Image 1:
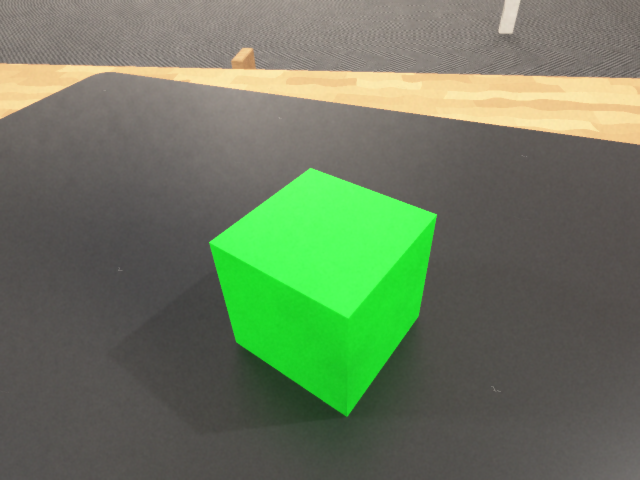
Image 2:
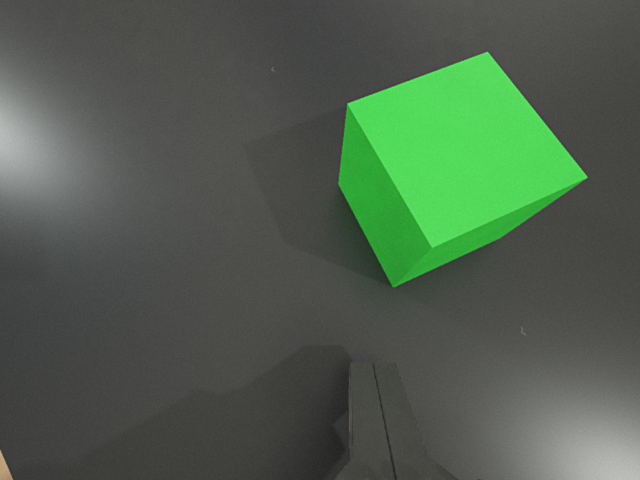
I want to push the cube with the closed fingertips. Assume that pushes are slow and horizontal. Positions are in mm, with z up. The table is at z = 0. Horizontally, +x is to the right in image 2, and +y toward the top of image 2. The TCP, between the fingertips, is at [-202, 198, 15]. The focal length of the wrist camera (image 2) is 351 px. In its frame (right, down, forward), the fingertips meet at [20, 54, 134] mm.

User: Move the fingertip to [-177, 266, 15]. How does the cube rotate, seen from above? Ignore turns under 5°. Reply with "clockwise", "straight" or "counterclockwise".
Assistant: straight

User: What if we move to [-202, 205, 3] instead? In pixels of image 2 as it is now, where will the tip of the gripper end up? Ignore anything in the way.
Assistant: [366, 363]

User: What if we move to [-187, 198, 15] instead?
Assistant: [408, 381]

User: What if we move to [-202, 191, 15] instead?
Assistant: [372, 402]
